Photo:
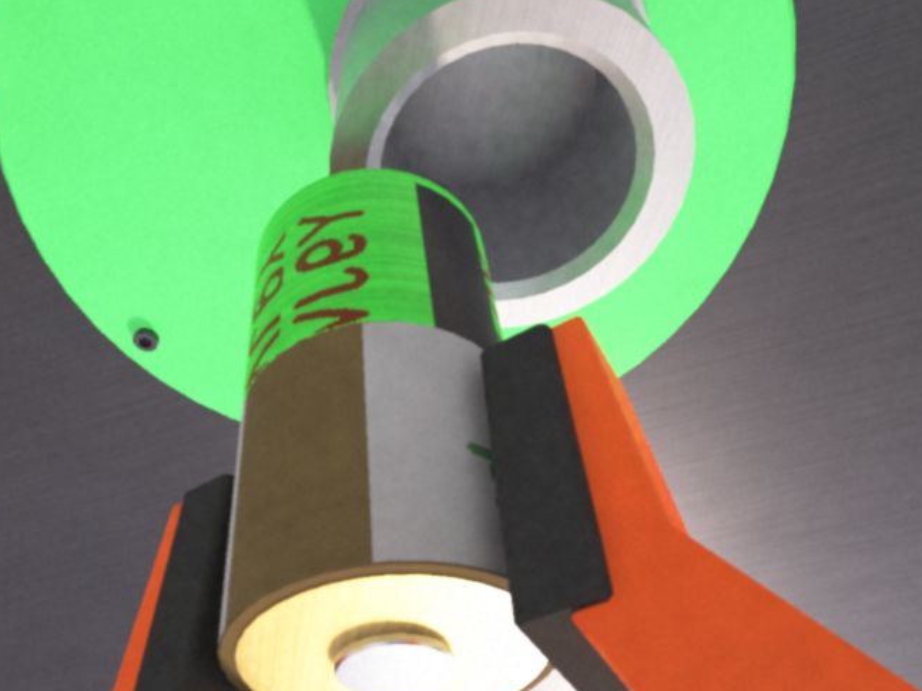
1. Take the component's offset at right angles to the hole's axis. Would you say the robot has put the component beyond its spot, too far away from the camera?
Yes

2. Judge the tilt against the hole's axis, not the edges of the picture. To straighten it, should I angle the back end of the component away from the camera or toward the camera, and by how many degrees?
Toward the camera, 5 degrees

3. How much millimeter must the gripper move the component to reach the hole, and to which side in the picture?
20 mm to the right

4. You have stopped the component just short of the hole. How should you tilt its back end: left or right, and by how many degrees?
Left, 3°

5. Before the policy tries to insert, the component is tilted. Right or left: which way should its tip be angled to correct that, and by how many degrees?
Right, 3 degrees
